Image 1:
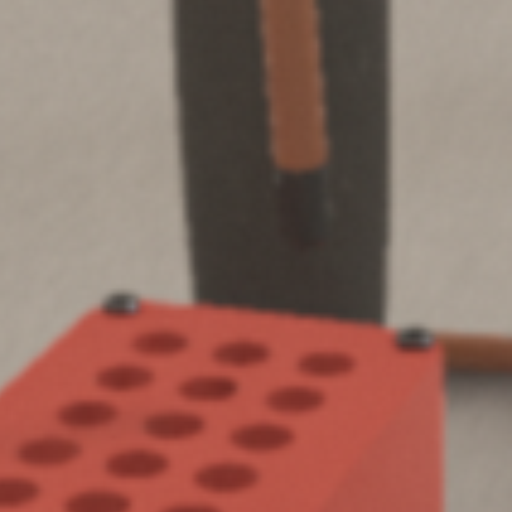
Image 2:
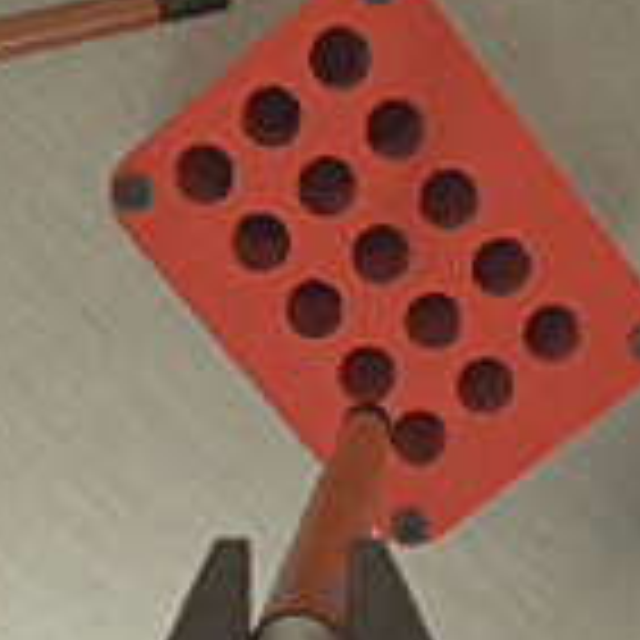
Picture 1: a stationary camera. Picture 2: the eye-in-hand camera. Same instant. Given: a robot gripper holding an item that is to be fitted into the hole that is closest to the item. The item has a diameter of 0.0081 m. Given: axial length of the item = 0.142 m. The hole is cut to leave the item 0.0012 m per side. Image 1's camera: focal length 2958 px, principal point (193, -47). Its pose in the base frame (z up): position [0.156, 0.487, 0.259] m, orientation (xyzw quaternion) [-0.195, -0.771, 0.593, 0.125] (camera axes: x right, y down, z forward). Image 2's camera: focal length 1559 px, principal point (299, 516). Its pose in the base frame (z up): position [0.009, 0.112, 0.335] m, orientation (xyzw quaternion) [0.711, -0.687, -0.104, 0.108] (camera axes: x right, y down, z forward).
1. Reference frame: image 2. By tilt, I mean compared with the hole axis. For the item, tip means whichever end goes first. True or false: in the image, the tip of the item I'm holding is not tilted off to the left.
True

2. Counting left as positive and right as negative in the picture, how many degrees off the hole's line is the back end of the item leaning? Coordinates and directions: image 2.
4.9°

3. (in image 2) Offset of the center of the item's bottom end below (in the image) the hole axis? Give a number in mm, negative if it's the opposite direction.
2

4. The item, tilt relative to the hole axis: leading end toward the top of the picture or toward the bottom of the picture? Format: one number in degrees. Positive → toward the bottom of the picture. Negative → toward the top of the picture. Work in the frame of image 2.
5.7

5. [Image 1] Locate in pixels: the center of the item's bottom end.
(306, 238)

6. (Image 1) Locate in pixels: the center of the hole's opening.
(294, 399)

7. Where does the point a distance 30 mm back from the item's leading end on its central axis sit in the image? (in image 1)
(293, 67)

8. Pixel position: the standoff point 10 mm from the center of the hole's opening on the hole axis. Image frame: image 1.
(292, 341)

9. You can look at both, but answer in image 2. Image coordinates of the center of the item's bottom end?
(366, 425)

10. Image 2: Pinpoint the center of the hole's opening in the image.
(367, 374)

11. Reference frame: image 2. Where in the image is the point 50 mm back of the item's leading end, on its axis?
(350, 481)

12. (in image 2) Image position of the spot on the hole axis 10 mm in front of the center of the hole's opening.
(369, 386)

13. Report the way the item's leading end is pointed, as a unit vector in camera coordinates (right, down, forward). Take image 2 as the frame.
[0.09, -0.20, 0.98]

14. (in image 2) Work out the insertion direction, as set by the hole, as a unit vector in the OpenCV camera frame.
[0.00, -0.30, 0.95]

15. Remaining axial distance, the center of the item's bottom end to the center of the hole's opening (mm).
27 mm

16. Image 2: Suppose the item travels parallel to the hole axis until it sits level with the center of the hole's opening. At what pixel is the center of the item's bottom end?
(360, 388)

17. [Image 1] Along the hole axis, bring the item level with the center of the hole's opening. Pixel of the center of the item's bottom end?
(311, 398)
